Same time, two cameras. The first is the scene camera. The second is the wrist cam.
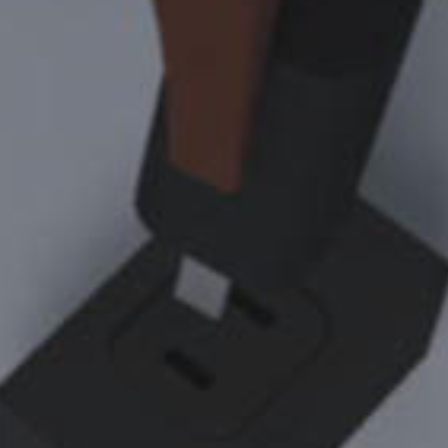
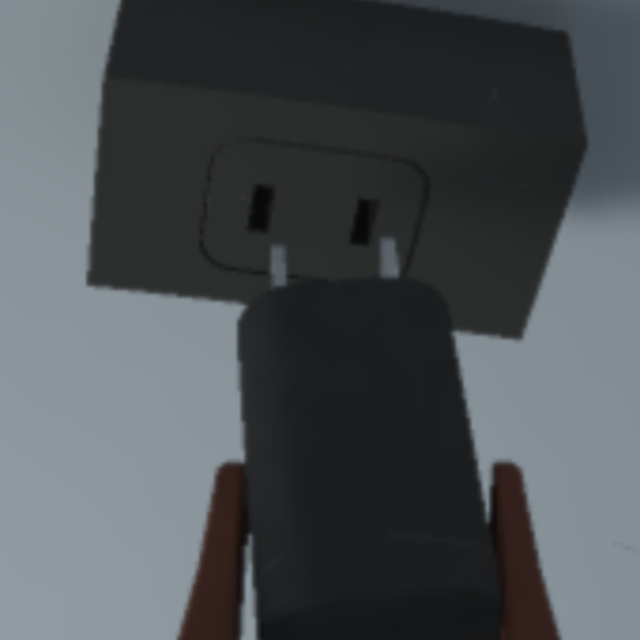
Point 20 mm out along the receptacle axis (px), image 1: (233, 258)
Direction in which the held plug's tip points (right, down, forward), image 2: [-0.10, -0.80, 0.59]
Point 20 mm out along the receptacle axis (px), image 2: (308, 327)

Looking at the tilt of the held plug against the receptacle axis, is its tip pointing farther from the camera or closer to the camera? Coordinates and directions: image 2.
Closer
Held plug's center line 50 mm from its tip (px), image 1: (295, 21)

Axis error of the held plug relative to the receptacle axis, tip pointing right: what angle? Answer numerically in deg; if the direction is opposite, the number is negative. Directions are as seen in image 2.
-6

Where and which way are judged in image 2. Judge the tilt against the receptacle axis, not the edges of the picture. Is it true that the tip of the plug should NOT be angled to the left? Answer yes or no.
yes

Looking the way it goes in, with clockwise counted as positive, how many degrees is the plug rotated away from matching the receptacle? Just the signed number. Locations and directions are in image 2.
-10
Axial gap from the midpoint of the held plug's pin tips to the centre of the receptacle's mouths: 11.1 mm

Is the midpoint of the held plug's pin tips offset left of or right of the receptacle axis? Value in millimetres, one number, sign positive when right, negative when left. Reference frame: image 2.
2.5
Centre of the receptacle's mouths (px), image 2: (312, 215)
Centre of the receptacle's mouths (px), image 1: (220, 337)
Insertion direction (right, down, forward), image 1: [0.00, 0.60, 0.80]
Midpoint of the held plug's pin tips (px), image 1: (221, 271)
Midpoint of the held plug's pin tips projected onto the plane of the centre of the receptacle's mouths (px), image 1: (214, 314)
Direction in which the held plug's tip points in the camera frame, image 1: [-0.08, 0.64, 0.76]
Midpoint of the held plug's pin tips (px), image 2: (332, 260)
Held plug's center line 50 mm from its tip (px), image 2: (375, 616)
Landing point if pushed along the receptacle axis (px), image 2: (333, 200)

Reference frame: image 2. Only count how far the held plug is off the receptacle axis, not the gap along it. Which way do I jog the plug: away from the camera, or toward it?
away

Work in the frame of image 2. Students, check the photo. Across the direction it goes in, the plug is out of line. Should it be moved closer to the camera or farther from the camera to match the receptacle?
Farther

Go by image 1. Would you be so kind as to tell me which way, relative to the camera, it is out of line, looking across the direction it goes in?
Away from the camera

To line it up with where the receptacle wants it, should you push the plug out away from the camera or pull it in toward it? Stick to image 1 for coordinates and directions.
Pull in
